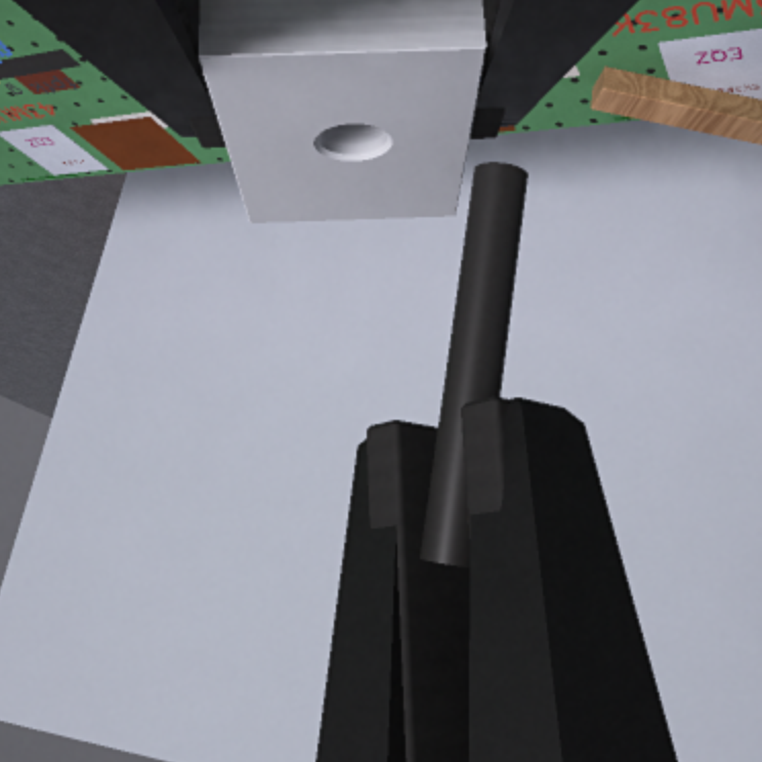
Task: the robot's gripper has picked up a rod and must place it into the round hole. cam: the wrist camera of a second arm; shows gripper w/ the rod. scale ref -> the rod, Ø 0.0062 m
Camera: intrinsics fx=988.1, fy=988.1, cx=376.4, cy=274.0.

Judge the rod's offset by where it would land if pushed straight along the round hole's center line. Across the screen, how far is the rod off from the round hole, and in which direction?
17.1 mm to the right

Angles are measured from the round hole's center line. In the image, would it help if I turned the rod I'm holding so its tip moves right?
No

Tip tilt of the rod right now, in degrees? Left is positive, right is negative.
-11°

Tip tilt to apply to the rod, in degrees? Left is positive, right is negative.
+11°

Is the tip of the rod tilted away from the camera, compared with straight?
No

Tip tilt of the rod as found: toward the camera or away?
As found, the tip is tilted 6° toward the camera.

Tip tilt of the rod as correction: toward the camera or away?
As correction, the tip should be tilted 6° away from the camera.

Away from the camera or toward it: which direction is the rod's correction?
Away from the camera.

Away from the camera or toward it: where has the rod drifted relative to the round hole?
Toward it
